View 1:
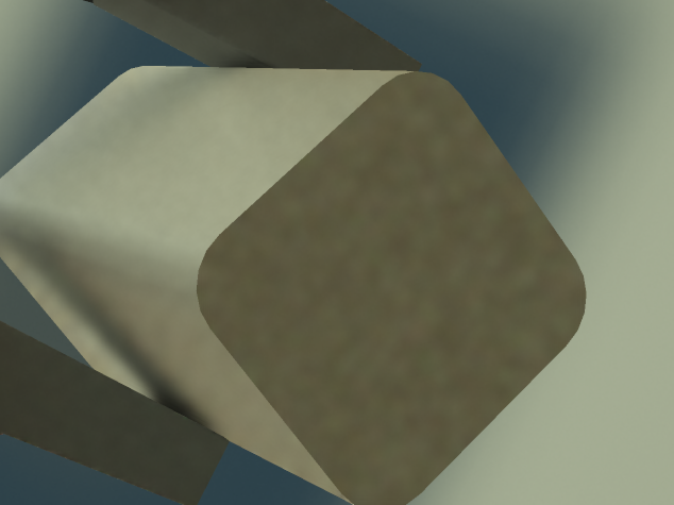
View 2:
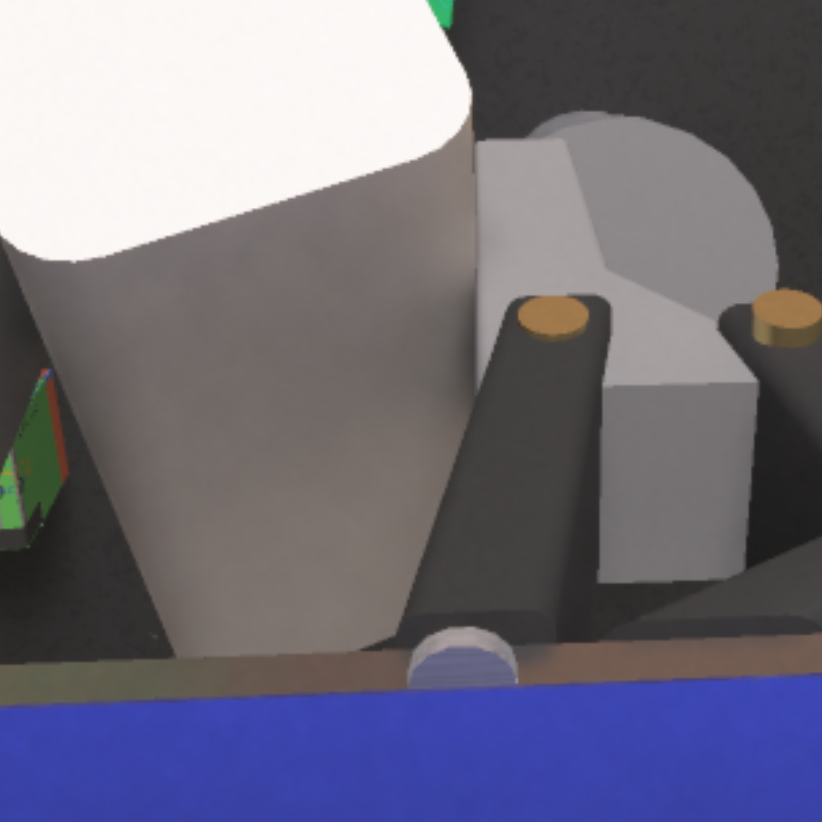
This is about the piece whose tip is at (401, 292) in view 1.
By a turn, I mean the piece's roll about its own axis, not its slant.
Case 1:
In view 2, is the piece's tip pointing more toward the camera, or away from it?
Away
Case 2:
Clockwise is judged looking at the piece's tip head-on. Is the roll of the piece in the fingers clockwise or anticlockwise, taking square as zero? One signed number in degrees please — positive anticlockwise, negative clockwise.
-21
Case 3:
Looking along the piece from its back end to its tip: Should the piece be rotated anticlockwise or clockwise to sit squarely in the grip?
Clockwise
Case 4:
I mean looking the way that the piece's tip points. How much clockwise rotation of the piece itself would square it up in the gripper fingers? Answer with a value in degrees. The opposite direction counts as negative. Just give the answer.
21
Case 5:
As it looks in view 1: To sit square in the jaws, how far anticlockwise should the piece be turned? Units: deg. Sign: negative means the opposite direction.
21
